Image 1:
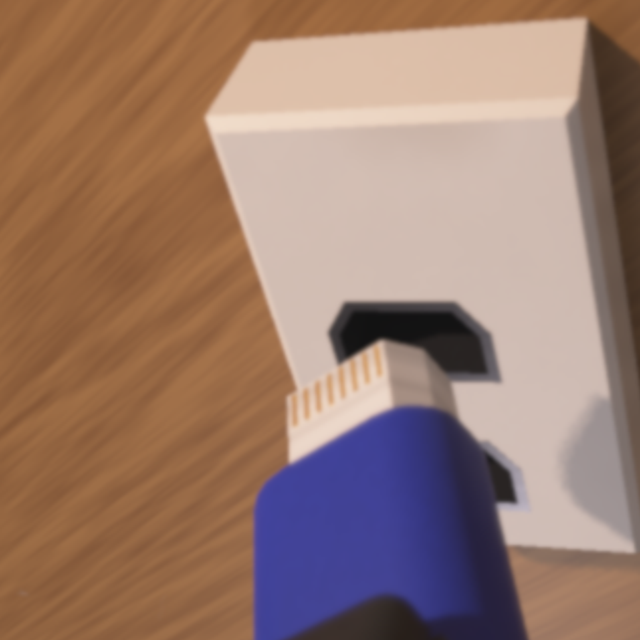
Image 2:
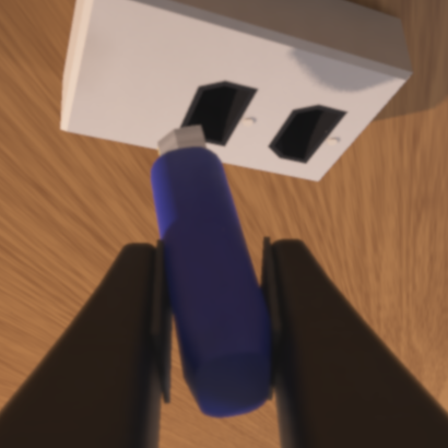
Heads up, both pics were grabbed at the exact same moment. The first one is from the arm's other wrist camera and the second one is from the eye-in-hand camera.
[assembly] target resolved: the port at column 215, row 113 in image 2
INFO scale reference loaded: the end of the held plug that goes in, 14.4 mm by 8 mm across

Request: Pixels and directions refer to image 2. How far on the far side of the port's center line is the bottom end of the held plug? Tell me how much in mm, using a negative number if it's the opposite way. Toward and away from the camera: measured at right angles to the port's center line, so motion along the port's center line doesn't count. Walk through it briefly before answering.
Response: Image 2: tip at (181, 162), port at (215, 113)
Image 1: tip at (359, 393), port at (409, 341)
Let g be the gap along the axis, d the offset away from image 2's camera, and s the offset to the right in image 2
s ≈ -6.9 mm
In image 2 it looks 8.1 mm out along the axis: 0.75 g + 0.66 d + 0.02 s = 8.1
In image 1 it looks -3.1 mm across the axis (right is positive): -0.73 d + 0.69 s = -3.1
Solving: g = 13.0 mm, d = -2.3 mm
Answer: -2.3
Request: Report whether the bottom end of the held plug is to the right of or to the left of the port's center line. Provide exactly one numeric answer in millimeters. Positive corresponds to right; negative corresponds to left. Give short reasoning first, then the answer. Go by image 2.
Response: Tip at (181, 162), port at (215, 113)
Gap along the axis ≈ 13.0 mm
Pushed straight in, it lands at (179, 107)
Its miss has a component of 35.1 px left
Scale that way ≈ 5.09 px/mm
Offset = 35.1 / 5.09 = 6.9 mm
Answer: -6.9
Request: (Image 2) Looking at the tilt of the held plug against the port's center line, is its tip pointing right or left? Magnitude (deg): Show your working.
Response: Tip at (181, 162)
50 mm back along its center line: (231, 379)
If it were straight, that would be at (192, 428)
The difference has a component of 42.0 px right
At about 6.96 px/mm, that's 42.0 / 6.96 = 6.0 mm
Its rear end leans asin(6.0 / 50) = 7° that way, so its tip points left
Answer: Left, 7°
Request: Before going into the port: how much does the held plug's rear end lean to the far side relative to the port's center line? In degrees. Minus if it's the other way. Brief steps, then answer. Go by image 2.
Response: If it were straight, the held plug would be seen about 53° from end-on
It's seen about 34° from end-on
Its rear end leans 53 - 34 = 19° to the near side, so its tip points to the far side
Answer: -19
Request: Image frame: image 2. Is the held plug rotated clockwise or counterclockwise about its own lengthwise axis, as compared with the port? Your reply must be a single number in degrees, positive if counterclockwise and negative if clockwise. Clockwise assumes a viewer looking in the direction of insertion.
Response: 21
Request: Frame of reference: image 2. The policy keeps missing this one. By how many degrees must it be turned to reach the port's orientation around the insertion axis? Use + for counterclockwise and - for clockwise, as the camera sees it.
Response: -21°
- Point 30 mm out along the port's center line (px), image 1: (331, 634)
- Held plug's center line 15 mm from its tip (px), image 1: (377, 543)
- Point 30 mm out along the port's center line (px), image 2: (224, 246)
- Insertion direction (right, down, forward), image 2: [-0.06, -0.93, 0.36]
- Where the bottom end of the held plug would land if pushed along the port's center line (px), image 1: (391, 288)
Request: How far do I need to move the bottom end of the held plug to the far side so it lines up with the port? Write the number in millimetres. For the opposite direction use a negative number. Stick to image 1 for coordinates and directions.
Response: 6.5
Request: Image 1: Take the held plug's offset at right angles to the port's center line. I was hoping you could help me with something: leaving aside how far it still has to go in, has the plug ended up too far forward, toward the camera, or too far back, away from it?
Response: forward
